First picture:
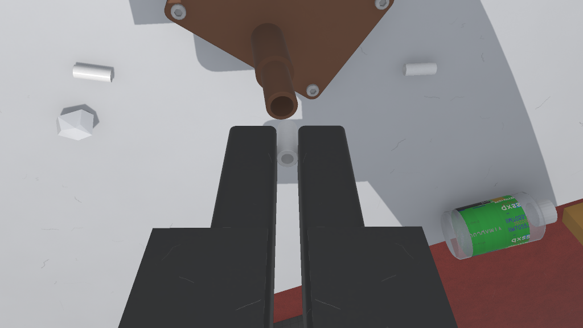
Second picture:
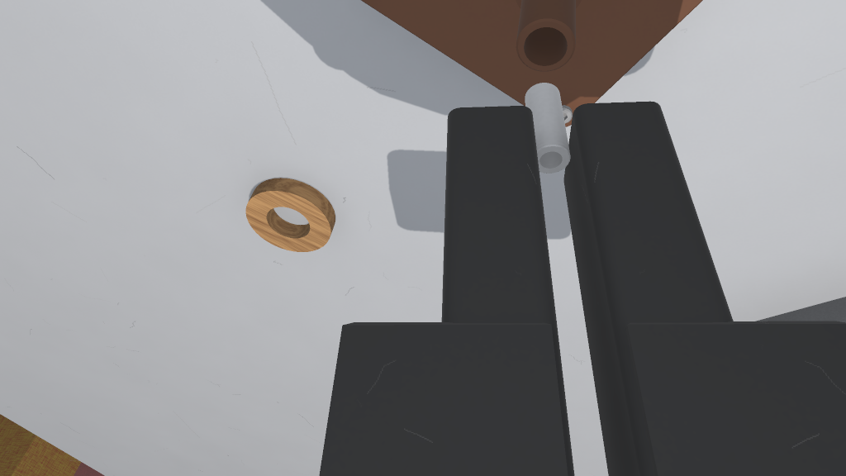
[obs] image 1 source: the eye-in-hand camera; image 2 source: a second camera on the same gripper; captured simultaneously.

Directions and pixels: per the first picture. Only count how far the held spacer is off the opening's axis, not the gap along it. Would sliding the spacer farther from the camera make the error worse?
No

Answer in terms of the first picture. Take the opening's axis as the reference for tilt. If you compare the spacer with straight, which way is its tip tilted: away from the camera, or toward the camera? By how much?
Away from the camera, 3 degrees

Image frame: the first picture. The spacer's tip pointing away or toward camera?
away

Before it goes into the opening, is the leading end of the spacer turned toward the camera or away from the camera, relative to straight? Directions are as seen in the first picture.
away

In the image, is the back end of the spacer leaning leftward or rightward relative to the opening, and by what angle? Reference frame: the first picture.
Leftward, 6°
